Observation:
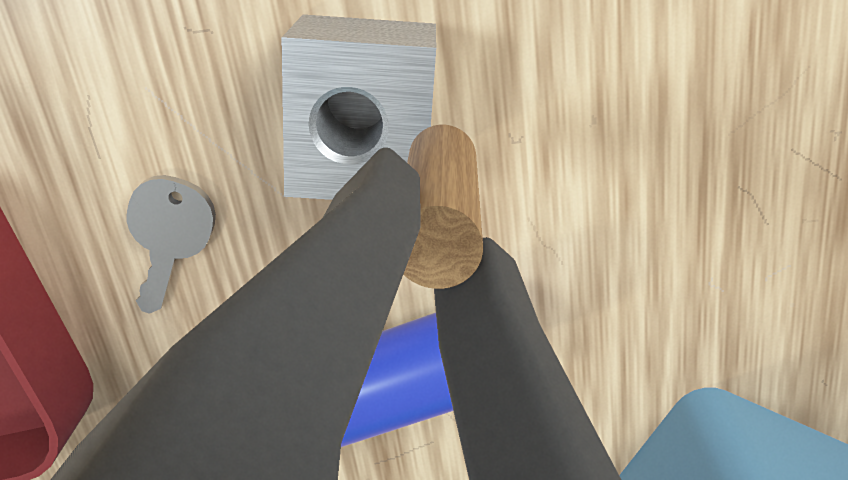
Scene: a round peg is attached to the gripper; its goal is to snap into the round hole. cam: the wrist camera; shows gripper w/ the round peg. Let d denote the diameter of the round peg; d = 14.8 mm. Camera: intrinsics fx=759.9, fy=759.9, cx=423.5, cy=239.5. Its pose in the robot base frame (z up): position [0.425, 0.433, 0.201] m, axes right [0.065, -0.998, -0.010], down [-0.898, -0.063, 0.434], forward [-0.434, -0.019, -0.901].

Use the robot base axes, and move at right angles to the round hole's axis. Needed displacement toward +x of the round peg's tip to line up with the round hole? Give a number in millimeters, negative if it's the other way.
+1.6

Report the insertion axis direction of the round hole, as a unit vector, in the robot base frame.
[0.00, 0.00, -1.00]

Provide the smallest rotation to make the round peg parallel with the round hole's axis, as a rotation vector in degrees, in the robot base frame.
[2, -2, 0]

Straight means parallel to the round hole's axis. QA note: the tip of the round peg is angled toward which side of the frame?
Right

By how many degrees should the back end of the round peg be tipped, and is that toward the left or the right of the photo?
2°, toward the right.

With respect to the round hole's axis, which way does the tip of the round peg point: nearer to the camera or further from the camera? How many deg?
further, 1 deg

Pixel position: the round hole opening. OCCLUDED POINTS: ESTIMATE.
[348, 126]

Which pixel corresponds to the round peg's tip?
[442, 157]

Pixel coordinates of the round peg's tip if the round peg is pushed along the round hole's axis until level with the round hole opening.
[441, 139]

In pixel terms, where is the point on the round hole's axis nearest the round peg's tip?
[343, 143]
